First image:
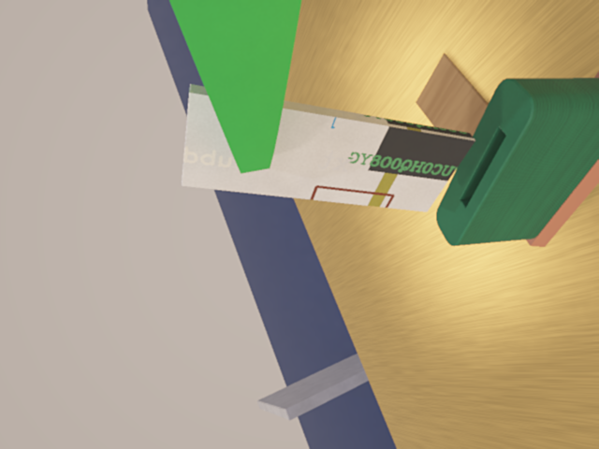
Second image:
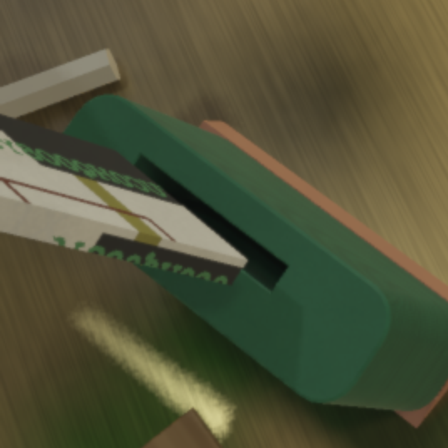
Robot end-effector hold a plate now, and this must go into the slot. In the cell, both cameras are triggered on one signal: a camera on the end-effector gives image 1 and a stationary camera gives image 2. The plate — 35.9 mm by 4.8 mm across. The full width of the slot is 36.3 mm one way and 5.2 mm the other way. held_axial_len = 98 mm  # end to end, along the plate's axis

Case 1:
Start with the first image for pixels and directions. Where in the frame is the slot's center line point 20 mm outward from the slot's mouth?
(433, 172)

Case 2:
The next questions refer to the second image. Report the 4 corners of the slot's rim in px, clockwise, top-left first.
(140, 154), (288, 266), (270, 291), (123, 178)

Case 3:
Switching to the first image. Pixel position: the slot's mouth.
(480, 170)

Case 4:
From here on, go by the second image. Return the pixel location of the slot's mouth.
(204, 221)

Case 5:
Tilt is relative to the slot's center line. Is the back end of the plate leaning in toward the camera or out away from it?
away

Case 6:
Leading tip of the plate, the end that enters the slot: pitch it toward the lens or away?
Away

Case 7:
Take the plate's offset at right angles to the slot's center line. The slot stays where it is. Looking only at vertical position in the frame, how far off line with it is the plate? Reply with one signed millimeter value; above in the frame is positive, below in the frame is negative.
-0.6 mm

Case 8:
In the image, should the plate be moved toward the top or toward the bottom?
Top

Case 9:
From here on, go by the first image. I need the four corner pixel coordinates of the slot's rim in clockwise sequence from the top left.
(498, 126), (505, 135), (465, 208), (459, 199)

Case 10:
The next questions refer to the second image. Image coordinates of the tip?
(172, 216)

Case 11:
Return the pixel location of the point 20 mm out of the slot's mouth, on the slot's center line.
(146, 204)

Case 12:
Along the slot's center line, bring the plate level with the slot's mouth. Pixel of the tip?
(210, 227)

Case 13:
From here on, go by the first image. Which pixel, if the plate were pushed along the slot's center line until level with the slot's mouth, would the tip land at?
(478, 173)

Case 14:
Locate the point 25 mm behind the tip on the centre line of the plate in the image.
(389, 167)

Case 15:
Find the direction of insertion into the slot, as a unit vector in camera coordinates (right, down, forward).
[0.98, -0.07, 0.20]

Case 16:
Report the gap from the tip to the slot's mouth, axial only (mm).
13.5

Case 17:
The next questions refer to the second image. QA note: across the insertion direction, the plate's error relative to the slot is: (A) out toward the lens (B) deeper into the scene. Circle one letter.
A

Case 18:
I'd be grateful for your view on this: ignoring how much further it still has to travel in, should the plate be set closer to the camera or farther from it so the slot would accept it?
farther

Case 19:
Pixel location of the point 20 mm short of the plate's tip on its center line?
(91, 193)

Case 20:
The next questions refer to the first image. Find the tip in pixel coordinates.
(447, 175)

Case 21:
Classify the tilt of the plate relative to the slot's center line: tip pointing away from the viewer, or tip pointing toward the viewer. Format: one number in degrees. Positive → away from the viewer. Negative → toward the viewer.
4

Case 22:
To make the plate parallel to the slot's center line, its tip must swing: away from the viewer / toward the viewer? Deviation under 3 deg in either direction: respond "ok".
Toward

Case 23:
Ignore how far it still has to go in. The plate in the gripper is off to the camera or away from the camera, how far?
Away from the camera, 1.2 mm.

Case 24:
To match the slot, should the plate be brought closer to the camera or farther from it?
Closer
